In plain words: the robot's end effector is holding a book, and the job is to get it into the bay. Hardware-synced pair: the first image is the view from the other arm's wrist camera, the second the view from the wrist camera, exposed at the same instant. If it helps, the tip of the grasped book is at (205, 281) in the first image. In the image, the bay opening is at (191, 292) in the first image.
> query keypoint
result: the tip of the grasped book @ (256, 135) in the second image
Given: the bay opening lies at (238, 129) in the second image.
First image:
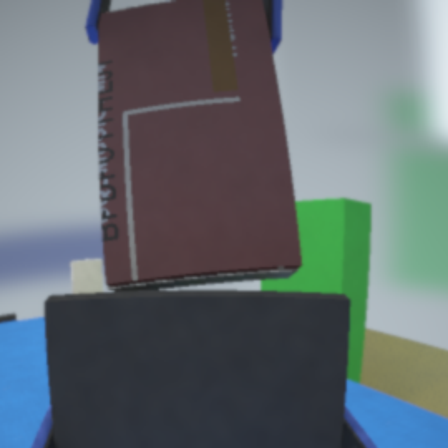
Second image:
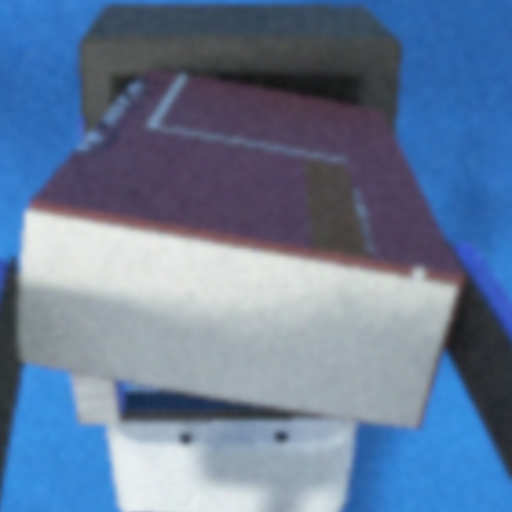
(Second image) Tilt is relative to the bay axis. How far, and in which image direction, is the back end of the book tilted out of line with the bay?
4.0° to the left
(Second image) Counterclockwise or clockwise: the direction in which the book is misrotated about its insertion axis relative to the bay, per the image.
clockwise
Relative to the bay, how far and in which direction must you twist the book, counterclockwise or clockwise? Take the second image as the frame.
Twist it 9.3° counterclockwise.
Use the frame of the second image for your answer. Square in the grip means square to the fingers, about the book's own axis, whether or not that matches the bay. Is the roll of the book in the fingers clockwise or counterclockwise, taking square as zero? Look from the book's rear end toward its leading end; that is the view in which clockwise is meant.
clockwise
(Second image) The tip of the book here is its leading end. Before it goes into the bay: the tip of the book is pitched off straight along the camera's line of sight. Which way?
Away from the lens
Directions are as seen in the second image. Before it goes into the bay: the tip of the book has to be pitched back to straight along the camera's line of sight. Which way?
Toward the lens
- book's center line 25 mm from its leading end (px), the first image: (198, 202)
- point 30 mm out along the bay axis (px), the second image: (243, 171)
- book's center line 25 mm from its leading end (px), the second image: (252, 163)
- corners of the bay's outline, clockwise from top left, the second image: (114, 77), (362, 77), (356, 180), (118, 181)
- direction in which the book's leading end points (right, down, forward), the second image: [-0.02, -0.35, 0.94]
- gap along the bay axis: 3 mm
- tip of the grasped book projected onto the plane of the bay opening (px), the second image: (255, 131)
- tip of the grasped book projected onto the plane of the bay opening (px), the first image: (205, 292)
